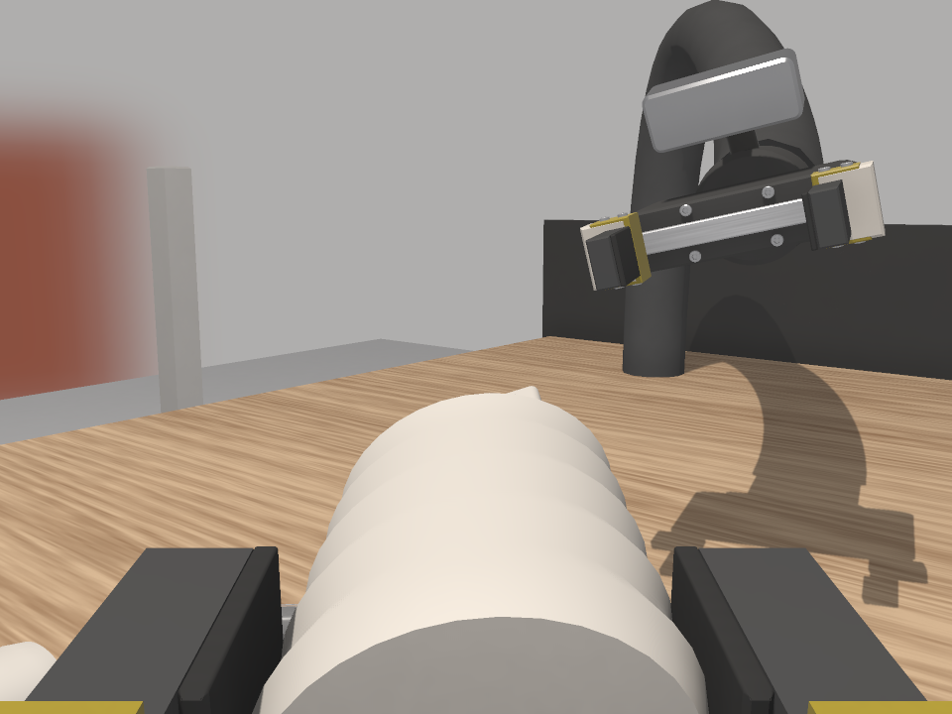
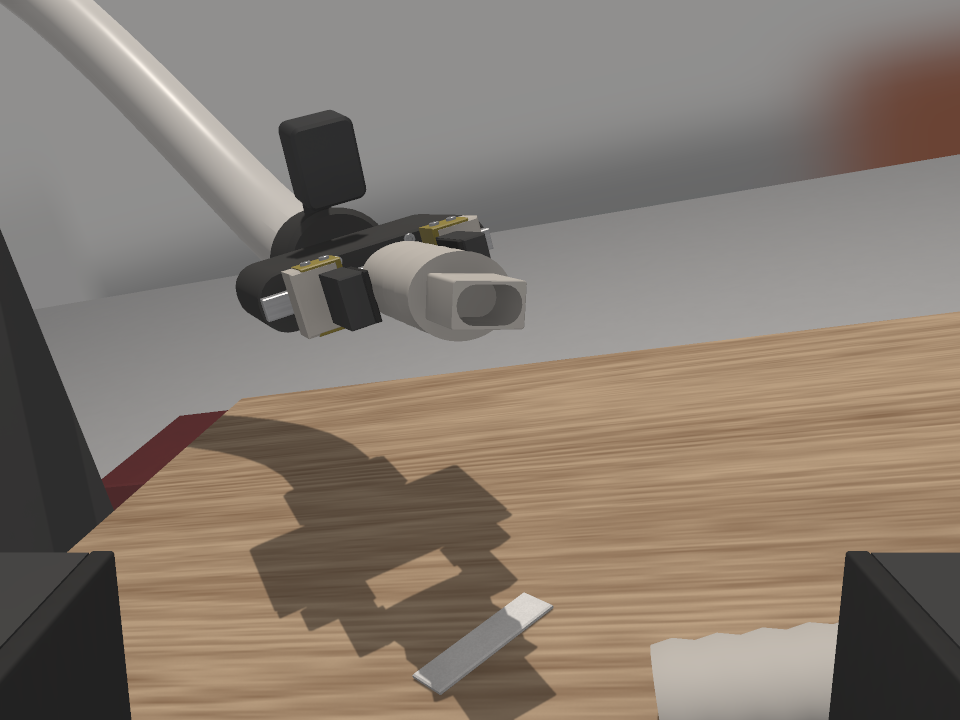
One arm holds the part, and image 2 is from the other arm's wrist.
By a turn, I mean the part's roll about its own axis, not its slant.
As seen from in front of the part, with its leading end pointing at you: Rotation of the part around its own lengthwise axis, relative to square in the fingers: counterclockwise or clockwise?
clockwise
